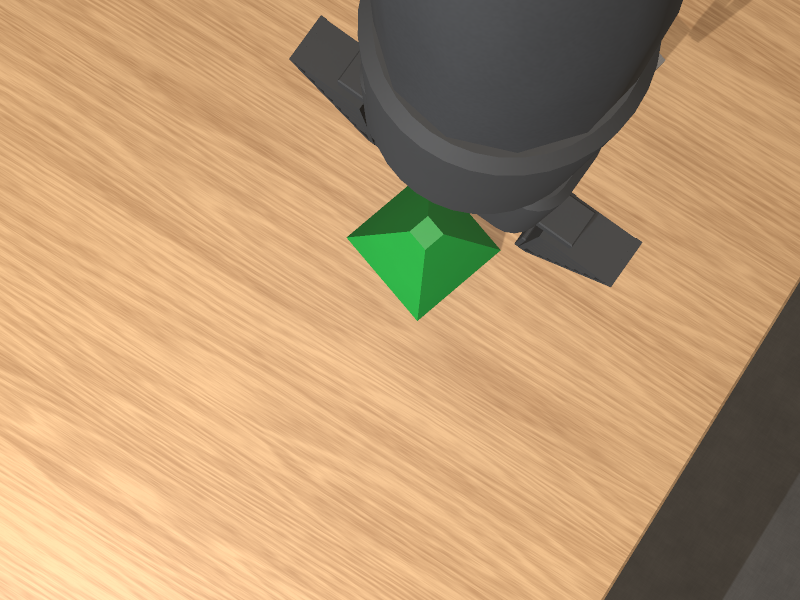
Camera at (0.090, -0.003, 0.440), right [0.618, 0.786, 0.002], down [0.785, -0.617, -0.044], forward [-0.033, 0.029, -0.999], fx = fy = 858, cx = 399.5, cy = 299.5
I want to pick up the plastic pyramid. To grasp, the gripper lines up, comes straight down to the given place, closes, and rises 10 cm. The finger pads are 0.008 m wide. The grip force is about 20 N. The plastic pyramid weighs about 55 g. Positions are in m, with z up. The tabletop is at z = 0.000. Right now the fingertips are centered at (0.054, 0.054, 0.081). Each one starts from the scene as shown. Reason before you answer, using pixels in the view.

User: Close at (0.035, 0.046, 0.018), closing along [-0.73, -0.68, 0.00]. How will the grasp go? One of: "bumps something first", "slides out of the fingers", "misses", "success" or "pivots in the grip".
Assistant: Open fingertips: (337, 179) and (476, 201)
Their height above the table: 0.018 m
Way in: clear.
The fingers overlap it by 0.012 m from their tips.
They meet a corner or a slope.
That's too steep for friction to hold.
Answer: slides out of the fingers

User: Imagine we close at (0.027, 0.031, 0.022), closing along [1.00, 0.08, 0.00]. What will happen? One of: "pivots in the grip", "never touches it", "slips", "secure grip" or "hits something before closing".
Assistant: Open fingertips: (325, 141) and (422, 245)
Their height above the table: 0.022 m
Way in: a finger hits the plastic pyramid at (420, 244).
Answer: hits something before closing
